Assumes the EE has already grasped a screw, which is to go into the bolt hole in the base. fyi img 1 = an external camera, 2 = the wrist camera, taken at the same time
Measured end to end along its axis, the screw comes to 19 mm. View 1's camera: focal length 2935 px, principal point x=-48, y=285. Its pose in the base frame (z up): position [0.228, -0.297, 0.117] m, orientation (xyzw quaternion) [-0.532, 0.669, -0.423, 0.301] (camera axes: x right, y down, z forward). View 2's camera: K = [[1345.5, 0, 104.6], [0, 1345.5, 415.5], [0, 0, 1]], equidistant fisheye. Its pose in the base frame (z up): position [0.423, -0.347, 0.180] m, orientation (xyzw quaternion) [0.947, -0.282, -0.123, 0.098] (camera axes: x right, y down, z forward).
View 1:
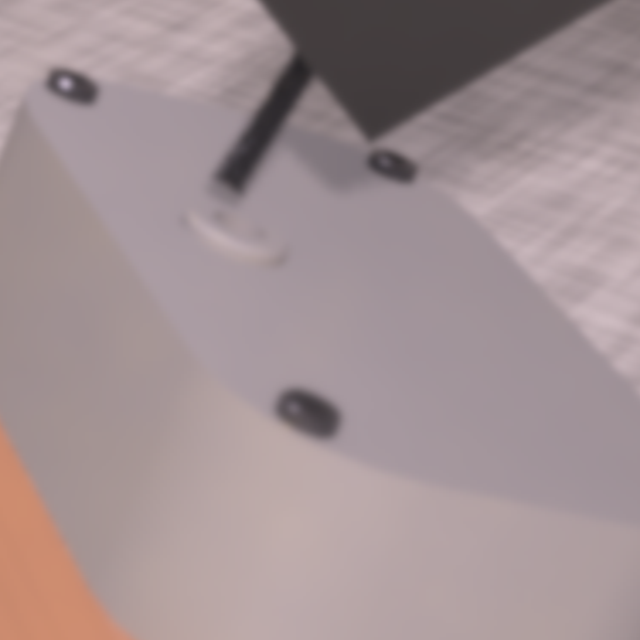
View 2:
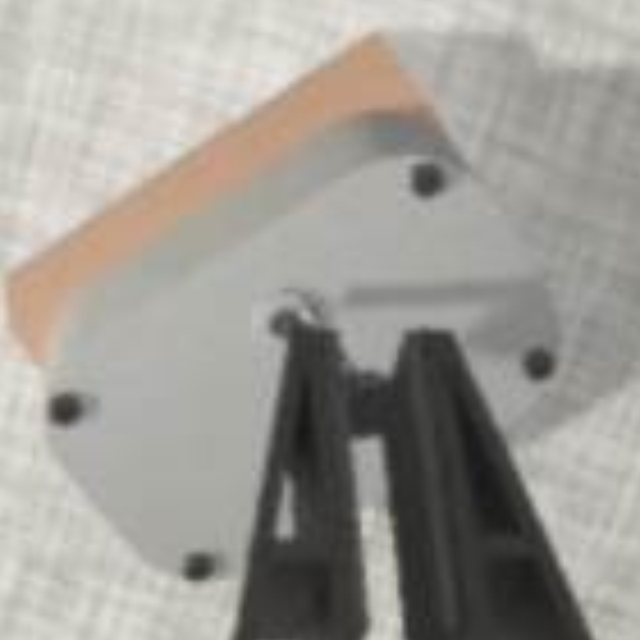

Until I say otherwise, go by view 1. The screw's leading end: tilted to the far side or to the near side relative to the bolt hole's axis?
Near side
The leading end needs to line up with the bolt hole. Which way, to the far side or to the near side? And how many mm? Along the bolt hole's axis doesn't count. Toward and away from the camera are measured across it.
Near side, 1.6 mm
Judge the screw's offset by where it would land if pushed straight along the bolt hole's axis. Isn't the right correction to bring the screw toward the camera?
Yes
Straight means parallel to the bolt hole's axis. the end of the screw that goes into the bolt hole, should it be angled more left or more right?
right
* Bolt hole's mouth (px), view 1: x=239, y=225
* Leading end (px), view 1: x=226, y=185
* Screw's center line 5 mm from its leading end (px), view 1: x=264, y=126
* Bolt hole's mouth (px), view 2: x=286, y=324
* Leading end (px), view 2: x=301, y=314
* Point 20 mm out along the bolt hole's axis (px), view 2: x=309, y=408
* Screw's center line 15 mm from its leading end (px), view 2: x=354, y=389
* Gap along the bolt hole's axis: 1.8 mm
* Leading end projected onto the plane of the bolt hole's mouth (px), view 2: x=299, y=307
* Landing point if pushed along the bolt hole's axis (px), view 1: x=217, y=208
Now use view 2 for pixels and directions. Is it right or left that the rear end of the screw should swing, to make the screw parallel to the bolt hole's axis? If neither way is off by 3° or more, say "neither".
Left
